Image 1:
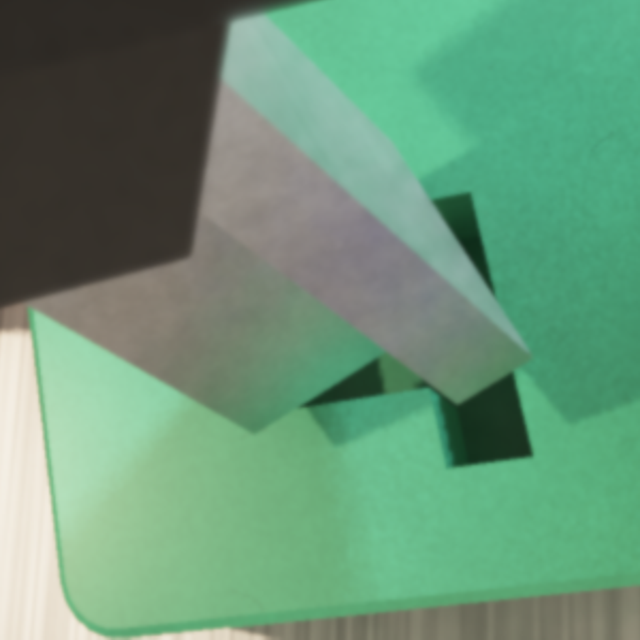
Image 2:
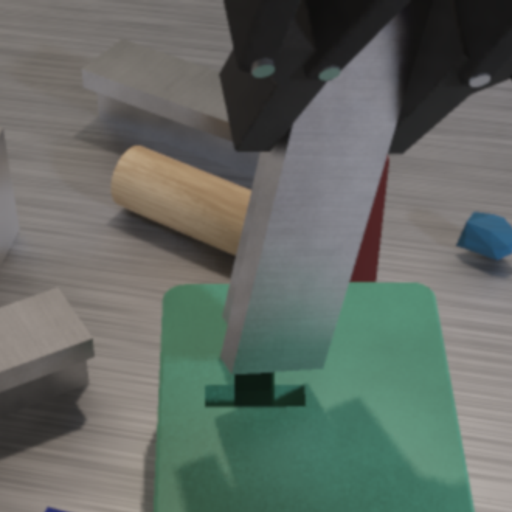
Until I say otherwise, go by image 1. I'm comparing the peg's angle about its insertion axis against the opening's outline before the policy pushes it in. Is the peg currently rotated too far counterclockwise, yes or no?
Yes.
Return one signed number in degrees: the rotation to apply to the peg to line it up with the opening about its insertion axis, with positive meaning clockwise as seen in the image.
20.5
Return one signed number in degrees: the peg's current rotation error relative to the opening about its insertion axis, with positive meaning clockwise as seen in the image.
-20.5
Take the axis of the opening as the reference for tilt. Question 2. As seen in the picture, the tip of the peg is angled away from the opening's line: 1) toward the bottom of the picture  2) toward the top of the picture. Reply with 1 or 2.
1
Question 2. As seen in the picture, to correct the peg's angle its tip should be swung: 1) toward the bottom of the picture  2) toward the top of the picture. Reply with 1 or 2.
2
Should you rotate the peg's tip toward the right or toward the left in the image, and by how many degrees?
Toward the left, 12.1°
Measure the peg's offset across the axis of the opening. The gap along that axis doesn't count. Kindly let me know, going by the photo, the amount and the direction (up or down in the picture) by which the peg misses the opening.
Up, 1.0 mm
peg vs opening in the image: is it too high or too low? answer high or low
high
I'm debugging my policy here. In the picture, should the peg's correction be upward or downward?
Downward
